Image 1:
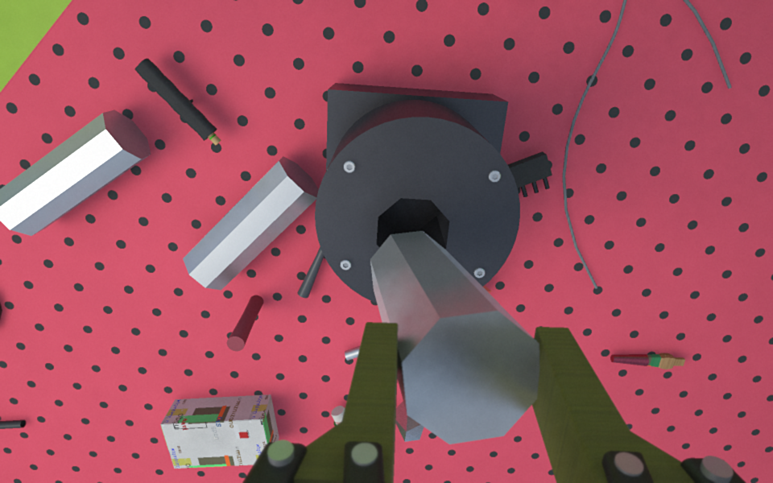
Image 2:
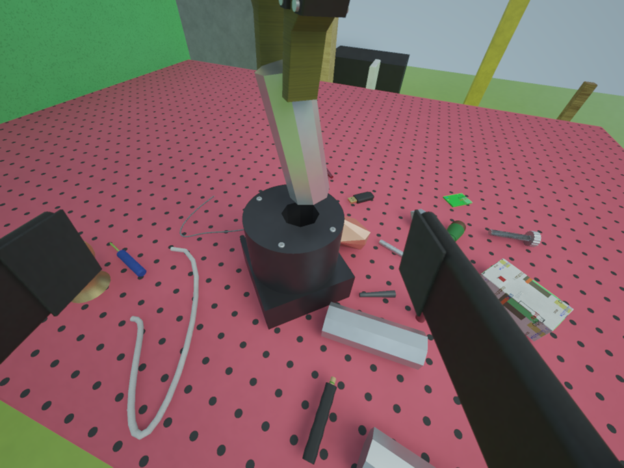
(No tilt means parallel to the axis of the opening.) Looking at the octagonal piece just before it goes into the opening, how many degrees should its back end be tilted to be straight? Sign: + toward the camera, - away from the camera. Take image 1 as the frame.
-9°
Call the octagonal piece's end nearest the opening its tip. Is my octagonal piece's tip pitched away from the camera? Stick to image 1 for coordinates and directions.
Yes.
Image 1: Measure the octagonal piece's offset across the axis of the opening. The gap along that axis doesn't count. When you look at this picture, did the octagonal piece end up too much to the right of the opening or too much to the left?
left
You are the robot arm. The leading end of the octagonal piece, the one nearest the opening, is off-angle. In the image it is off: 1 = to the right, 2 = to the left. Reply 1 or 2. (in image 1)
2
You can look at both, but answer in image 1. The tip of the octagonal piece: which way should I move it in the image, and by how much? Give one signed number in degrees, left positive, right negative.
-7°
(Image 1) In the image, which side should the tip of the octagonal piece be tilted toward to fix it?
Right
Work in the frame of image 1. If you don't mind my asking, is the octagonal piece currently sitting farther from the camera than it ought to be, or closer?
farther
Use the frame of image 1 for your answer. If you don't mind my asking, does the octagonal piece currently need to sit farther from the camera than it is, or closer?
closer
